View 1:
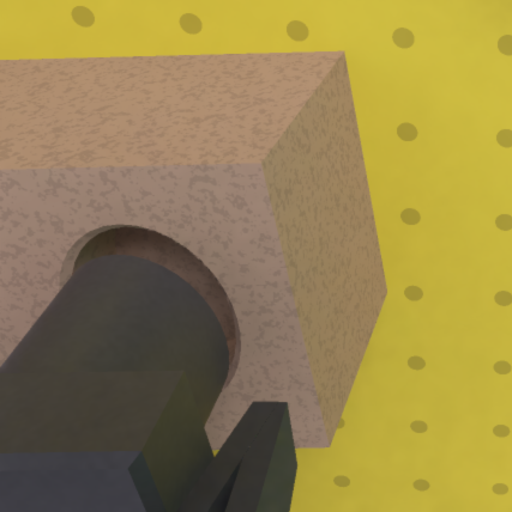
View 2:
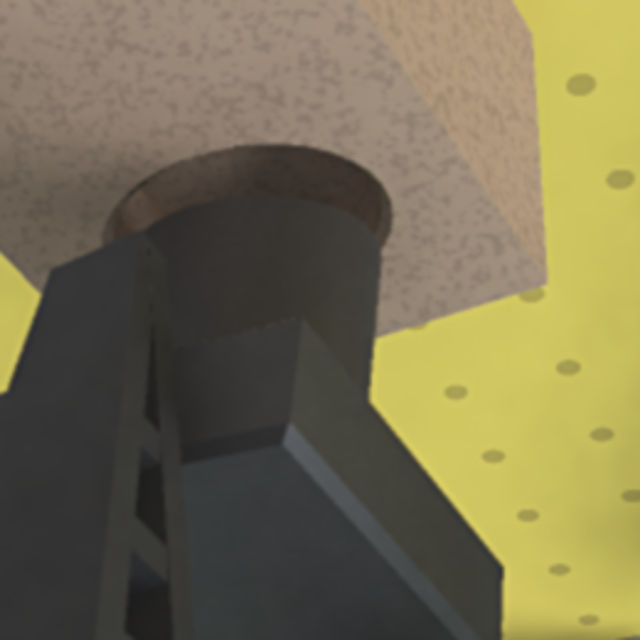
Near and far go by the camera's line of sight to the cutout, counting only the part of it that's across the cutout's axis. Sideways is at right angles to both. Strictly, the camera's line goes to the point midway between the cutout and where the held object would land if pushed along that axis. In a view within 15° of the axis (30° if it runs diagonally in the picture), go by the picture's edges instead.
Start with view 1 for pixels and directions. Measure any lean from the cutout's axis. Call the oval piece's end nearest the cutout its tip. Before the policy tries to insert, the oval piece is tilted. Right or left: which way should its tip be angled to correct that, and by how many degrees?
Right, 3 degrees

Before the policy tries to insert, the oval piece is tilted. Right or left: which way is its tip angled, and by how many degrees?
Left, 3 degrees

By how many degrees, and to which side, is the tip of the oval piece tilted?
3° to the left

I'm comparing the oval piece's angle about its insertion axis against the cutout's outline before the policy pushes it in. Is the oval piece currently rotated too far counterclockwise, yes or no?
No.

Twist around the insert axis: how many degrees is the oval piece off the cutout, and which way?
2°, clockwise

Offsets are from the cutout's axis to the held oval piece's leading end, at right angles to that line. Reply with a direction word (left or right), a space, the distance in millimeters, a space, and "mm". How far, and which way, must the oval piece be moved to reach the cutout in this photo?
left 1 mm

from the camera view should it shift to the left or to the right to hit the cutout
to the left

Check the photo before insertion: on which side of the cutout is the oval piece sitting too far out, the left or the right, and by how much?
The right, 1 mm

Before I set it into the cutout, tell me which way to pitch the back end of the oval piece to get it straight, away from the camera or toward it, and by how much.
Toward the camera by 2°
